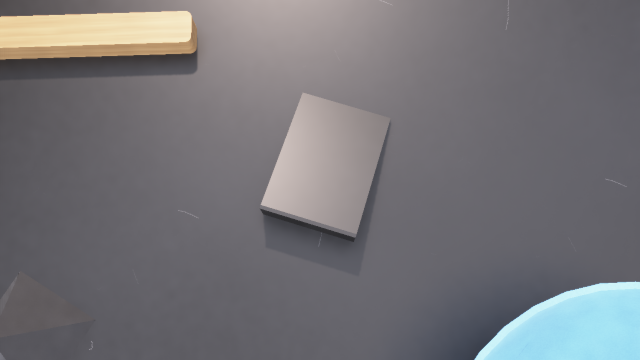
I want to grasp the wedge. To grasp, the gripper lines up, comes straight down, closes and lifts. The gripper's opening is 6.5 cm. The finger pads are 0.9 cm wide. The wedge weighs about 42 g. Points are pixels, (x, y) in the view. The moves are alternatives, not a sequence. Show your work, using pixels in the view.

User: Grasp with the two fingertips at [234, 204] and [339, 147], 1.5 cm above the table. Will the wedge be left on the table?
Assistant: Way in: clear.
The fingers overlap it by 0.4 cm from their tips.
They meet a corner or a slope.
That's too steep for friction to hold.
Answer: Yes

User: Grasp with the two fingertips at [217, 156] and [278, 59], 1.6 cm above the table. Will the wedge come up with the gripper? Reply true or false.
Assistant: Way in: clear.
Between the pads: nothing. They close 2.7 cm to the side of it.
Answer: false
